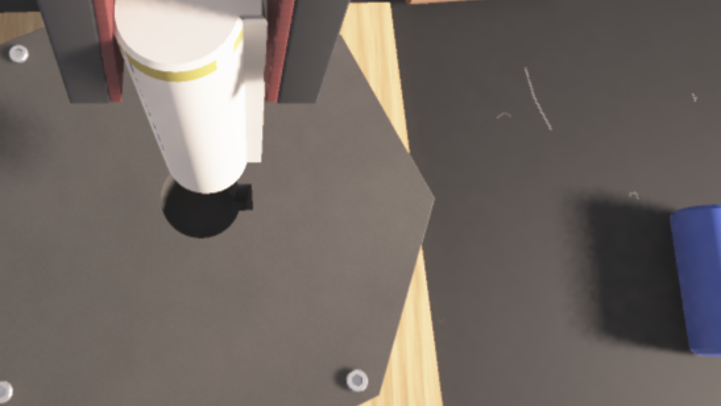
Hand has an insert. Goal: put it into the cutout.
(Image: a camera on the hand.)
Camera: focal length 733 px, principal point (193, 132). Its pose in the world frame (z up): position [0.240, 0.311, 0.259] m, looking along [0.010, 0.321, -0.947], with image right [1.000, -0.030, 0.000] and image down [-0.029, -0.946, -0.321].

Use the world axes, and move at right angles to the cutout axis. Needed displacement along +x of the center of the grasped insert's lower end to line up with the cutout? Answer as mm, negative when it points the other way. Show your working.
Move right ≈ -1.3 mm, along [1.00, -0.03, 0.00]
Move toward the bottom of the picture ≈ 5.1 mm, along [-0.03, -1.00, 0.00]
x: -1.3 × 1.0 + 5.1 × -0.03 = -1.5 mm
Answer: -1.5
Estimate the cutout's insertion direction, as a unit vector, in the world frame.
[0.00, 0.00, -1.00]
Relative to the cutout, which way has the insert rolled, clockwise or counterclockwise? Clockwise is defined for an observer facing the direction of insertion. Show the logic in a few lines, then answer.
Across its tip, its midline runs from (162, 154) to (250, 152)
Matched to the cutout, that would run from (162, 156) to (250, 151)
So it's rolled about 2° clockwise
Answer: clockwise
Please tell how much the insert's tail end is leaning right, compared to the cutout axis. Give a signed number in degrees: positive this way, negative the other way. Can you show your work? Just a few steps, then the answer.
Tip at (206, 153)
50 mm back along its center line: (192, 87)
If it were straight, that would be at (210, 85)
The difference has a component of 17.2 px left
At about 4.63 px/mm, that's 17.2 / 4.63 = 3.7 mm
Its tail end leans asin(3.7 / 50) = 4° that way, so its tip points right
Answer: -4
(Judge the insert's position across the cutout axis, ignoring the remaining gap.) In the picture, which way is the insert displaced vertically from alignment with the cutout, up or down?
Up
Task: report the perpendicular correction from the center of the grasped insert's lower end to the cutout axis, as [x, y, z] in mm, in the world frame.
[-1.4, -5.1, 0.0]
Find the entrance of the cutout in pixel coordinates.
(200, 198)
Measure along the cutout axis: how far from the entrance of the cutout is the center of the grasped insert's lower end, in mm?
Can't tell exactly from nearly end-on: about 21 to 46 mm. A look from the side would help.
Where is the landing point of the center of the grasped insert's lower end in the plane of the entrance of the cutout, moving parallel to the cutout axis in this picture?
(204, 182)
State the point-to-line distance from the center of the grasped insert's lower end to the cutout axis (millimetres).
5.3 mm
